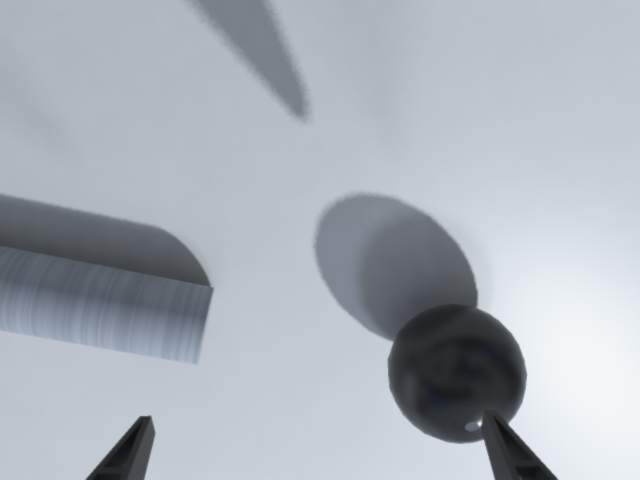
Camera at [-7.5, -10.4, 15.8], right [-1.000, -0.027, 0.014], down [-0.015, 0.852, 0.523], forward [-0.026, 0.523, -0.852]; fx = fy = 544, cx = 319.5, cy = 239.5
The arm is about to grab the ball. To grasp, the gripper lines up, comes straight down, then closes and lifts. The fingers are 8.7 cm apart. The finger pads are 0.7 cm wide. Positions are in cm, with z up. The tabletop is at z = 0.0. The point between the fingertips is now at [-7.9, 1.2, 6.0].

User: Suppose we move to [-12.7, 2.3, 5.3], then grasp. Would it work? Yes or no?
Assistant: No

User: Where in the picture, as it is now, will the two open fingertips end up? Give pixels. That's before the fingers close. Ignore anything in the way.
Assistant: [333, 429] and [634, 424]

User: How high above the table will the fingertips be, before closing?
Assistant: 5.3 cm

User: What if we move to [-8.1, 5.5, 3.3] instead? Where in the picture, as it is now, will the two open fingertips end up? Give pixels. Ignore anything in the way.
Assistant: [194, 443] and [444, 439]

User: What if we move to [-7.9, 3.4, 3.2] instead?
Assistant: [185, 400] and [449, 395]

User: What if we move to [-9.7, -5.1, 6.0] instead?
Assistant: [202, 215] and [627, 209]

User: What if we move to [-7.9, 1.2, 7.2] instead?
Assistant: [142, 462] and [494, 456]
